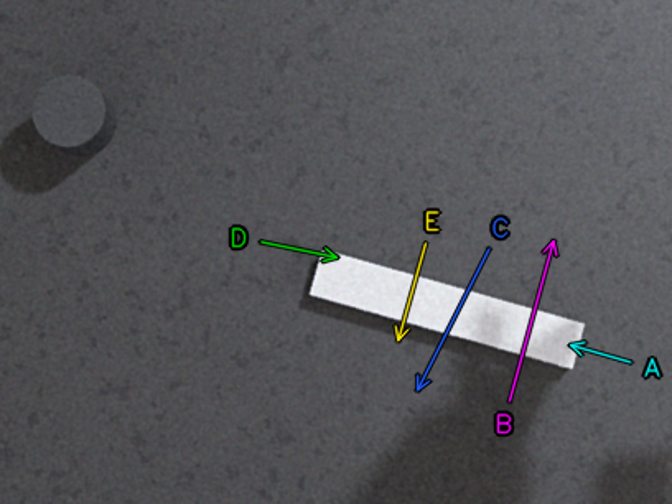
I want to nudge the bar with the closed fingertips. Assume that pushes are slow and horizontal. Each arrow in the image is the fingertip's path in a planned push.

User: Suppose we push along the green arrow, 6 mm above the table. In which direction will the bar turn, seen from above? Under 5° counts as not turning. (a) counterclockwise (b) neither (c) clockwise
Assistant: b
